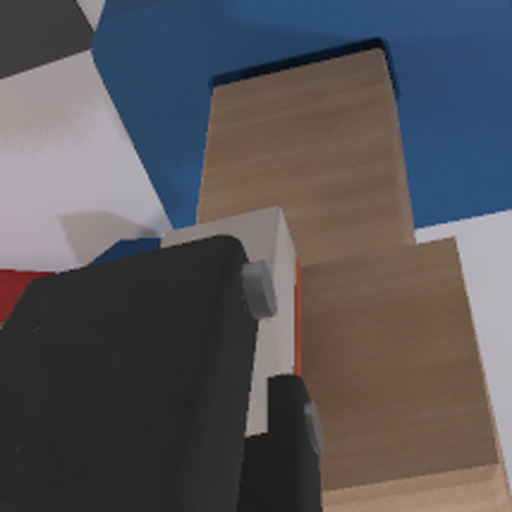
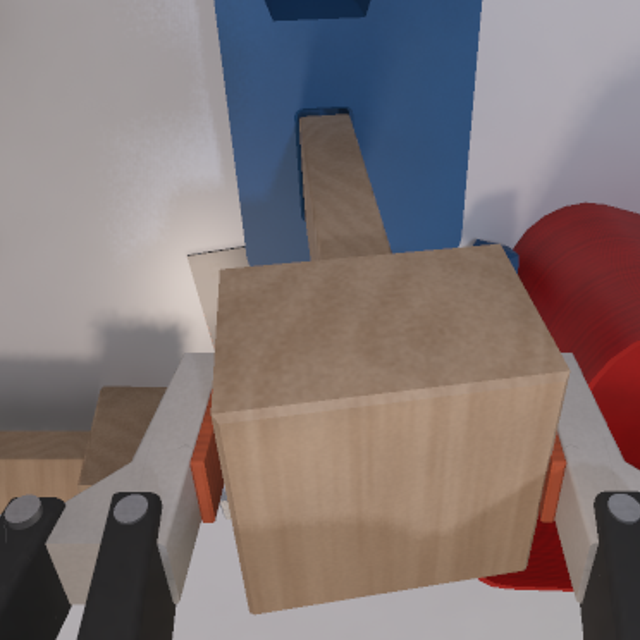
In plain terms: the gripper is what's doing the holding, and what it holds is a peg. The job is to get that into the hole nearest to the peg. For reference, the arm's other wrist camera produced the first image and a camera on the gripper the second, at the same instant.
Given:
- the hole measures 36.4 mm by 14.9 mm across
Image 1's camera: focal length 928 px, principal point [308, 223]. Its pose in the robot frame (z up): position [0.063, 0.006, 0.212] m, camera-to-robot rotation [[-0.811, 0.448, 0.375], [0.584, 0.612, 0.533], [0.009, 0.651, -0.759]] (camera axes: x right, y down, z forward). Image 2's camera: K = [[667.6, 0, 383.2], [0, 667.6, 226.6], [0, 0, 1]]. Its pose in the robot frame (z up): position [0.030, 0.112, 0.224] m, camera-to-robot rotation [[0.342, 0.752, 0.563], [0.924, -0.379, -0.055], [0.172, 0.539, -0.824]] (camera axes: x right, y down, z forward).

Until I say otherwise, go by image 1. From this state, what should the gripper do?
It's lined up and straight, so push it straight in.
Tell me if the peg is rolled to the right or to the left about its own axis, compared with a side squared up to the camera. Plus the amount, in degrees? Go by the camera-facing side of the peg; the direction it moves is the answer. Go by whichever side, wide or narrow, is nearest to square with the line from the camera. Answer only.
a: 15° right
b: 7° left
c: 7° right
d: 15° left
d
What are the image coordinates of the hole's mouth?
[304, 89]
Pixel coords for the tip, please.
[304, 97]
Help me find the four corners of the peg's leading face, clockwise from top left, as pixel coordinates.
[211, 87], [382, 47], [397, 106], [232, 144]
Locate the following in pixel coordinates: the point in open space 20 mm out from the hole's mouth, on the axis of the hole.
[305, 146]
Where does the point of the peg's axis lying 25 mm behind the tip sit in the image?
[305, 170]
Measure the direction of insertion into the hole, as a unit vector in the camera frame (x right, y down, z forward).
[-0.01, -0.65, 0.76]
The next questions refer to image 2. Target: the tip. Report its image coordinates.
[327, 171]
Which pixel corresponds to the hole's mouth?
[326, 167]
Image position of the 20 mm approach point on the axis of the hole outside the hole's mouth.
[333, 201]
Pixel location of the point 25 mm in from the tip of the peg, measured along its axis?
[336, 216]
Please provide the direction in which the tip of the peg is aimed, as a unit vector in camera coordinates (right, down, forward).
[-0.17, -0.54, 0.83]
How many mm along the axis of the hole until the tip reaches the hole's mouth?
2.9 mm
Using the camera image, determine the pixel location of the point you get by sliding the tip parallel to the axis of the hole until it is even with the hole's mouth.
[326, 167]
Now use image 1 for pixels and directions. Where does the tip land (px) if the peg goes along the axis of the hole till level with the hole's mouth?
[304, 89]
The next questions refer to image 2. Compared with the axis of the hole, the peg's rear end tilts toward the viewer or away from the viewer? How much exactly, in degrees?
0°
